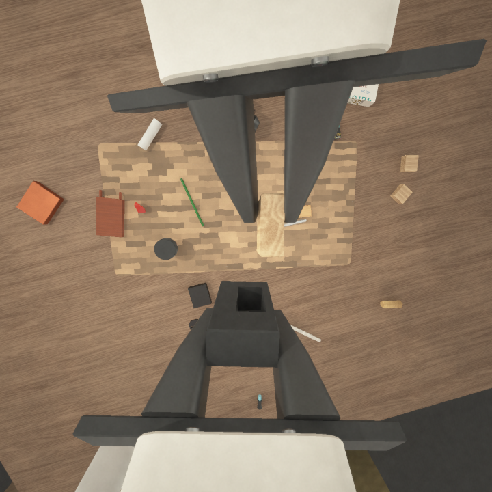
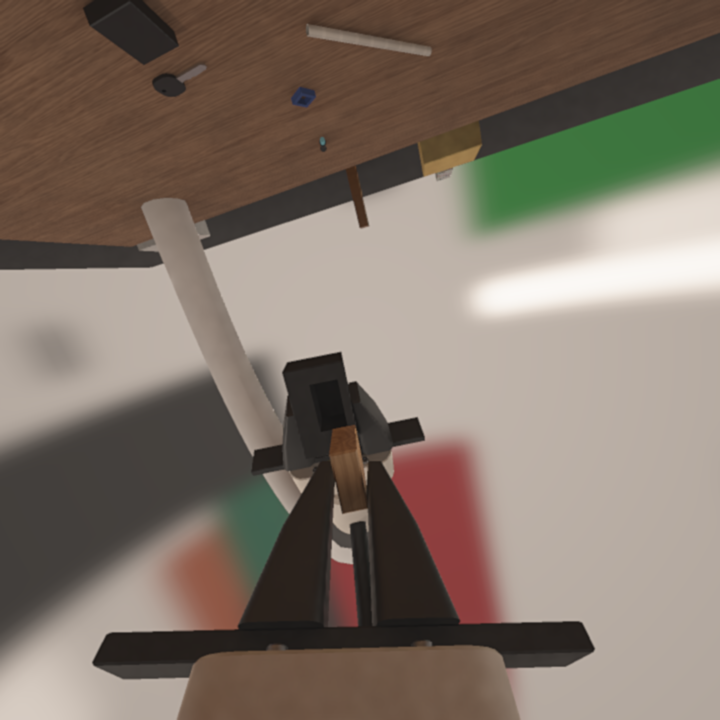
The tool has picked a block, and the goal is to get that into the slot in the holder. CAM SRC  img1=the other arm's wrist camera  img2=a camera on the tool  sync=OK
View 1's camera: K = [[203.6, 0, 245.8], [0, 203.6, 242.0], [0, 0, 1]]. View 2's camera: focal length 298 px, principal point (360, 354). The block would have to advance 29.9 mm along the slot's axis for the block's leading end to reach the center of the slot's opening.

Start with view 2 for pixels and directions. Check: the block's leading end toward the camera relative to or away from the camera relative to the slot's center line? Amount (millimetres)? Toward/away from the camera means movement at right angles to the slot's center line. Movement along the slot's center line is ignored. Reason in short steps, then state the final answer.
View 2: leading end at (348, 451), slot at (328, 406)
View 1: leading end at (268, 254), slot at (250, 297)
Let g be the gap along the axis, d the offset away from view 2's camera, and s the offset to the right in view 2
s ≈ 9.9 mm
In view 2 it looks 20.9 mm out along the axis: 0.44 g + 0.9 d - 0.06 s = 20.9
In view 1 it looks 21.6 mm out along the axis: 0.89 g - 0.46 d - 0.07 s = 21.6
Solving: g = 29.8 mm, d = 9.3 mm
Answer: Away, 9.3 mm
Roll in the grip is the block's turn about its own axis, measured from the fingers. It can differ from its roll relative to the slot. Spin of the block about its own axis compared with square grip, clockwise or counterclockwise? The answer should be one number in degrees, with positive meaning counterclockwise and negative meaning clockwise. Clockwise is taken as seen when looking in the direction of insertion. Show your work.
Across its leading end, its midline runs from (339, 453) to (358, 449)
Square in the fingers, that would run from (339, 451) to (358, 451)
So it's rolled about 11° counterclockwise
Answer: +11
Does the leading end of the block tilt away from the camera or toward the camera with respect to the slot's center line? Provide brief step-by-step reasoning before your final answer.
If it were straight, the block would be seen about 34° from end-on
It's seen about 23° from end-on
Its rear end leans 34 - 23 = 11° toward the camera, so its leading end points away from the camera
Answer: Away
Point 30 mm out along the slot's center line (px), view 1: (252, 249)
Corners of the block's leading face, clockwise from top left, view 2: (334, 430), (353, 426), (362, 472), (344, 475)
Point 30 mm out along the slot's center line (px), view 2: (327, 435)
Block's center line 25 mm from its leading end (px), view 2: (349, 477)
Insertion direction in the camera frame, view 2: [-0.08, -0.28, 0.96]
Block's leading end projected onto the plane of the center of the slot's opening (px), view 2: (346, 420)
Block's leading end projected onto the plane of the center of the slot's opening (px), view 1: (265, 307)
